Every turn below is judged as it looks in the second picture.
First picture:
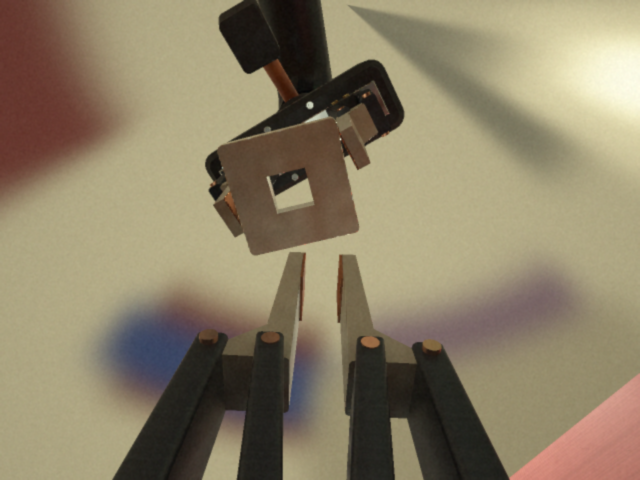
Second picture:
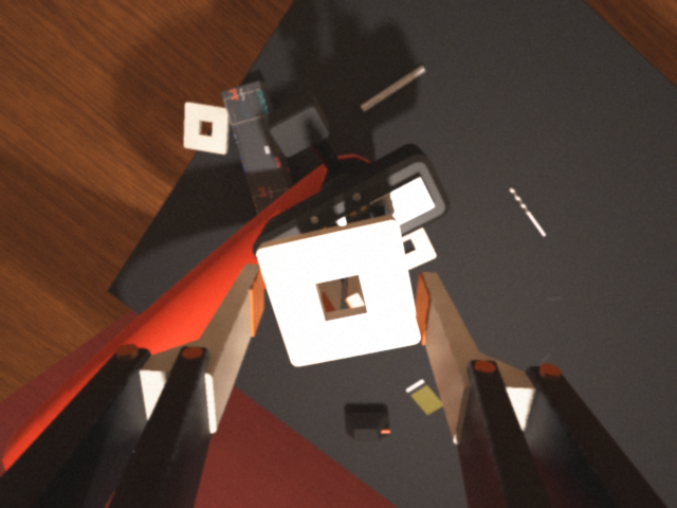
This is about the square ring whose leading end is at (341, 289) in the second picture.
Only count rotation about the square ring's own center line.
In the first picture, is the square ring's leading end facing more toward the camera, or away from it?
Toward
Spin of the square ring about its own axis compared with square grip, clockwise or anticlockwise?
Anticlockwise
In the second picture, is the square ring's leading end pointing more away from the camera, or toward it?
Away
